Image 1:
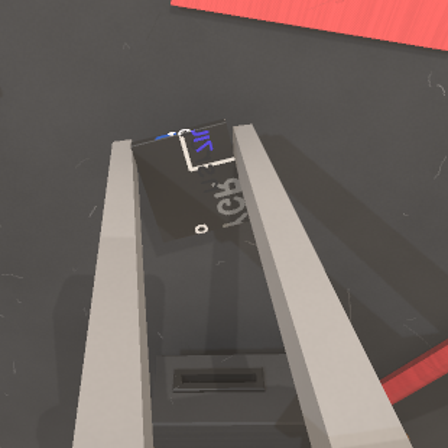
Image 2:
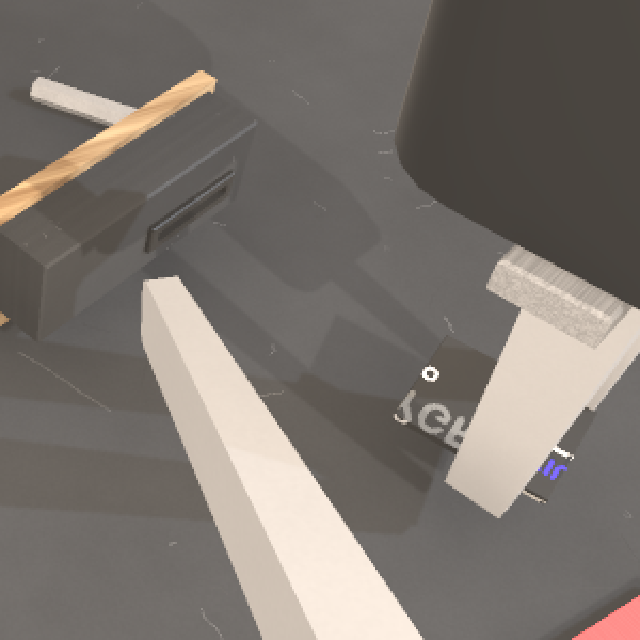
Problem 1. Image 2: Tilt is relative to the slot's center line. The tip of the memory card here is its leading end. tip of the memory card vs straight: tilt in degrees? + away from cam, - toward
-6°

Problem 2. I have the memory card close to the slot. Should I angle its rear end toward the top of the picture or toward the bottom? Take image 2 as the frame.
Bottom

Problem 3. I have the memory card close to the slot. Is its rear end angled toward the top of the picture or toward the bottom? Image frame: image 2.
Top

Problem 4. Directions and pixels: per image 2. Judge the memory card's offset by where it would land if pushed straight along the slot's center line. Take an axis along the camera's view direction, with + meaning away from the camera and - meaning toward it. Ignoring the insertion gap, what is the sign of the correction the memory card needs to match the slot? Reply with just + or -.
-

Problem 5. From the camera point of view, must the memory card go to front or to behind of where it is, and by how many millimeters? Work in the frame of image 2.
To front, 1.8 mm

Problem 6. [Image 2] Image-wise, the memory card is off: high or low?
Low
